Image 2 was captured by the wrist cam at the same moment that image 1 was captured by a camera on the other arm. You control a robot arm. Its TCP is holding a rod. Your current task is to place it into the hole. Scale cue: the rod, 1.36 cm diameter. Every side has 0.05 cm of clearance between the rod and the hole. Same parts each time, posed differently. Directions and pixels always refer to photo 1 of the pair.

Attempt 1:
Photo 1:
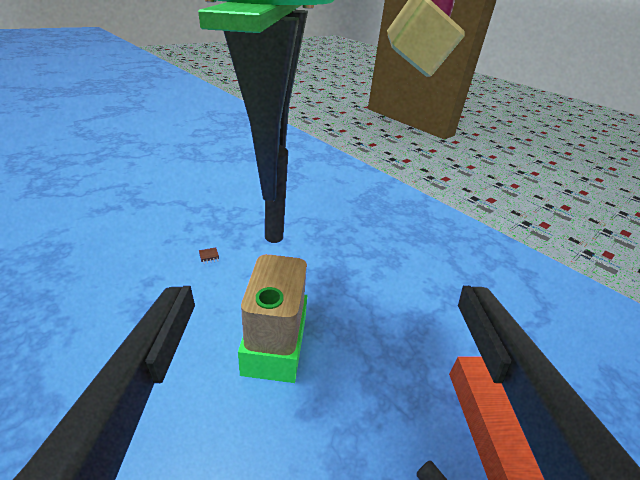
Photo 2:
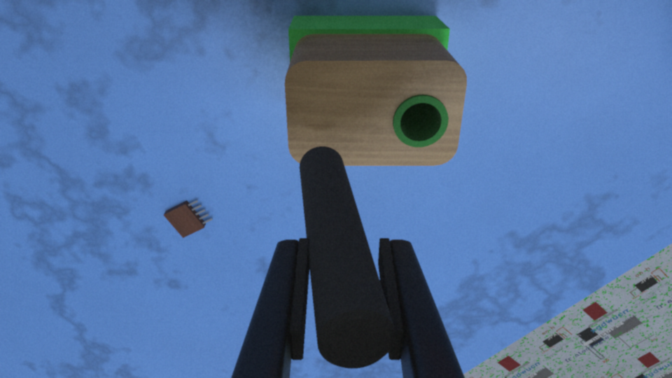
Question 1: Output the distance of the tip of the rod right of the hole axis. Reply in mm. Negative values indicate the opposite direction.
2.9
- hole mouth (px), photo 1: (269, 296)
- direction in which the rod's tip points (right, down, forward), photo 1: [-0.11, 0.72, 0.69]

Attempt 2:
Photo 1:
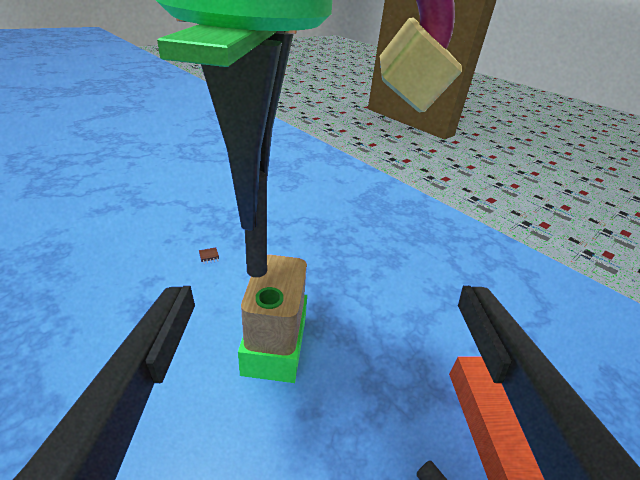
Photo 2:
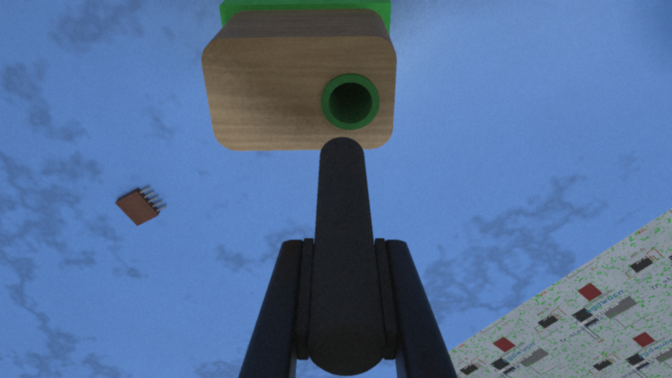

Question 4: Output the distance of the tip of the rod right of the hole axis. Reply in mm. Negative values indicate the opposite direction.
-8.2
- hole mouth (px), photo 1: (269, 296)
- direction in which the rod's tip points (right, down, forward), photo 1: [-0.08, 0.80, 0.60]
